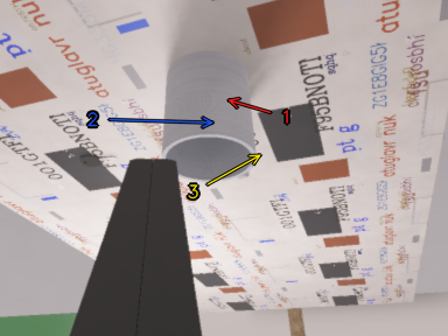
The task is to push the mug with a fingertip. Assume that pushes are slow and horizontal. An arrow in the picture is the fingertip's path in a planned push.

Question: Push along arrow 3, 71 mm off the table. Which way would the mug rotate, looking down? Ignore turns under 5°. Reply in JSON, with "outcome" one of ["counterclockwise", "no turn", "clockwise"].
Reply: {"outcome": "counterclockwise"}
